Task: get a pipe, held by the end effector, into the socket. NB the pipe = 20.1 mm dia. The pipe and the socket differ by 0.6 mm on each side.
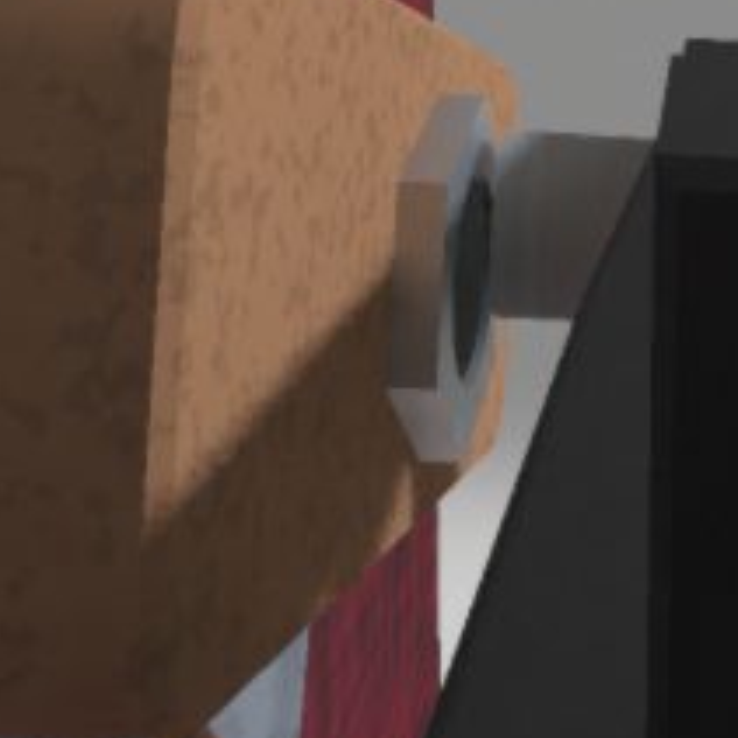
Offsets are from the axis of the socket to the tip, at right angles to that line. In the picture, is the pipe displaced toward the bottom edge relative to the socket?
No
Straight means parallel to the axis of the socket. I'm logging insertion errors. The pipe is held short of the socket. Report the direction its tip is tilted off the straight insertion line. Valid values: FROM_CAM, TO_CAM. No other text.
TO_CAM
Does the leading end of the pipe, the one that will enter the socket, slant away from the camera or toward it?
toward
